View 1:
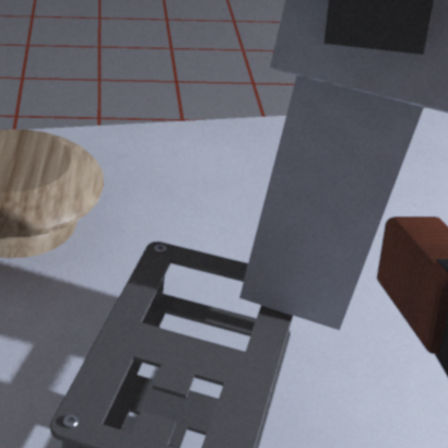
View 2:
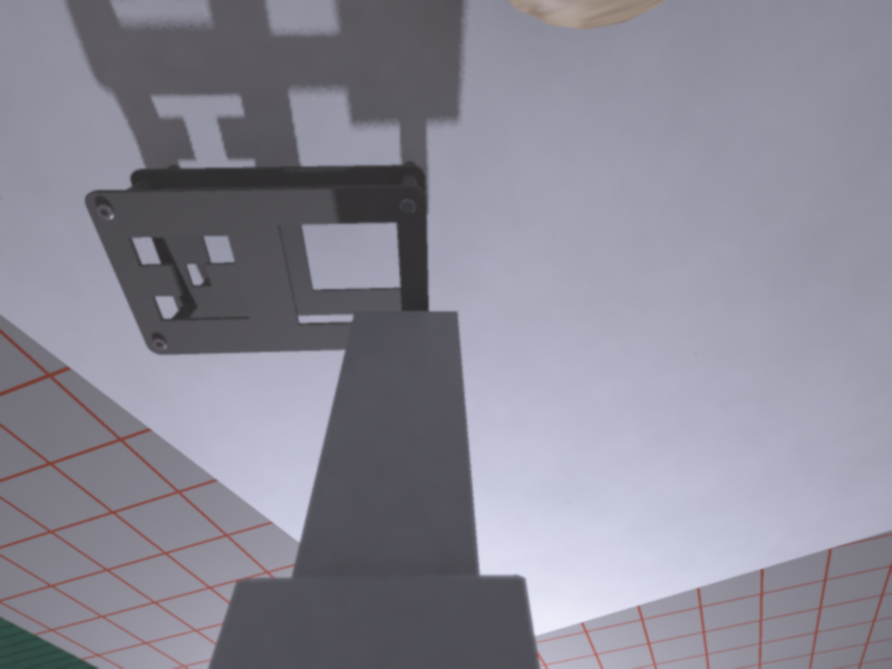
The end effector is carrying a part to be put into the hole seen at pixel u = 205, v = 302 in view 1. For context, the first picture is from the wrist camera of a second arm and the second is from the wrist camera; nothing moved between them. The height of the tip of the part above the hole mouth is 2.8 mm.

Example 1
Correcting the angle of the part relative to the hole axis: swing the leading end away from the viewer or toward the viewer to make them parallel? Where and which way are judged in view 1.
Toward
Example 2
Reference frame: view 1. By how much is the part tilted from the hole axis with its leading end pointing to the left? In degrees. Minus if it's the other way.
+4
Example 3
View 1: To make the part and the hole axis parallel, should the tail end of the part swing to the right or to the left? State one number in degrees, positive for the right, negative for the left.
-4
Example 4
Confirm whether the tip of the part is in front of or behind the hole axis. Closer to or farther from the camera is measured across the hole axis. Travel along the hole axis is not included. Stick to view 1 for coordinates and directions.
Behind
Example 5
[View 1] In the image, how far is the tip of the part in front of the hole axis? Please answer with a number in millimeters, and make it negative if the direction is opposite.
-15.8
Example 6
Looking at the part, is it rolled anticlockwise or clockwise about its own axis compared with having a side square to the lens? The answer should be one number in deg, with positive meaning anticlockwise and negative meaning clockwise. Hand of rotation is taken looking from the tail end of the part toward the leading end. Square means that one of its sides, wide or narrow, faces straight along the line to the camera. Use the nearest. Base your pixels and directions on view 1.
0
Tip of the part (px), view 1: (298, 282)
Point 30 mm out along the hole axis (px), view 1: (215, 230)
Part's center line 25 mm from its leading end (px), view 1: (316, 225)
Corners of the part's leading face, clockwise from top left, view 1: (261, 239), (354, 267), (339, 330), (239, 298)
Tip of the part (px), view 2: (407, 351)
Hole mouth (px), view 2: (344, 277)
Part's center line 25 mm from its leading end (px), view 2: (404, 404)
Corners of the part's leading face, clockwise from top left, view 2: (354, 311), (457, 311), (454, 386), (363, 386)
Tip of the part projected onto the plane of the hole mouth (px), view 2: (407, 346)
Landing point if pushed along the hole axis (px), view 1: (297, 288)
